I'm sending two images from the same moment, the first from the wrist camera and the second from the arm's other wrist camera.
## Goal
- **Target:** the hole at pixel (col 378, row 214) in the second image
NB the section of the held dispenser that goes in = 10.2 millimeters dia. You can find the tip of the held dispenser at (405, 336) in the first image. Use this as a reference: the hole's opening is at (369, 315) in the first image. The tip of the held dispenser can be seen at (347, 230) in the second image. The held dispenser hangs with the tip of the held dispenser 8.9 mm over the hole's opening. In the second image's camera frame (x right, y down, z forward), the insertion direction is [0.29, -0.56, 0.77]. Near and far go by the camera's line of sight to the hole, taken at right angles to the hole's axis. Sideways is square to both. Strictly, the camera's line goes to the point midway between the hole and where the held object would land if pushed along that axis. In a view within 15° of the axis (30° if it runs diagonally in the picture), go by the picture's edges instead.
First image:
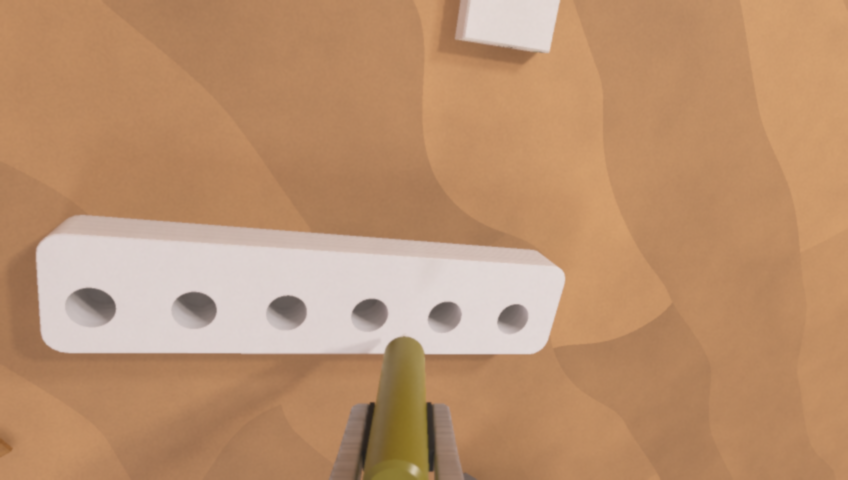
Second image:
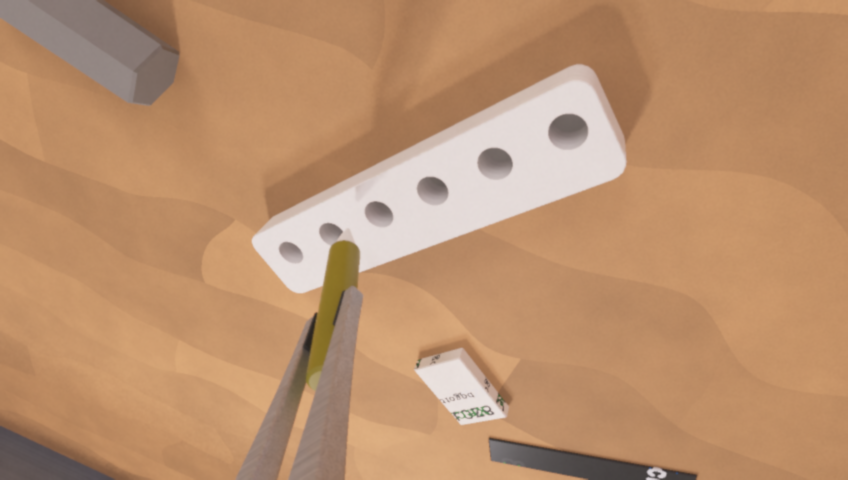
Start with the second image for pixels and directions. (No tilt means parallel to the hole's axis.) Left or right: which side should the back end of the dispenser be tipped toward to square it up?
Left

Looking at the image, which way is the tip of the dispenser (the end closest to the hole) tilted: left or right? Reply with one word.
left

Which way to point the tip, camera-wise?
Toward the camera.

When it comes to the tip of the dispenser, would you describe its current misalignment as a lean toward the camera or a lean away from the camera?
Away

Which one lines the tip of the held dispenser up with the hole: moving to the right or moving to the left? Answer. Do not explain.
right

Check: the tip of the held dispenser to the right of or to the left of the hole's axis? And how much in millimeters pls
left, 7 mm

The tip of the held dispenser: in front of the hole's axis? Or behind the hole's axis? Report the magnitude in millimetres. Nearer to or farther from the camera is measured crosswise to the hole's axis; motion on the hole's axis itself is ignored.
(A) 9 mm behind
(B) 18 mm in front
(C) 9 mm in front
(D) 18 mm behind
A
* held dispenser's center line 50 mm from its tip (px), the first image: (400, 414)
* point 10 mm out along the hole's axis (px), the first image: (375, 330)
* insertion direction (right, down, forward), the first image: [-0.27, -0.35, 0.90]
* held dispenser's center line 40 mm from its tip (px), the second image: (339, 294)
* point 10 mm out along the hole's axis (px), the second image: (369, 227)
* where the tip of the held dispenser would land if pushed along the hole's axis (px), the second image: (356, 218)
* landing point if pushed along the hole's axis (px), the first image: (399, 322)
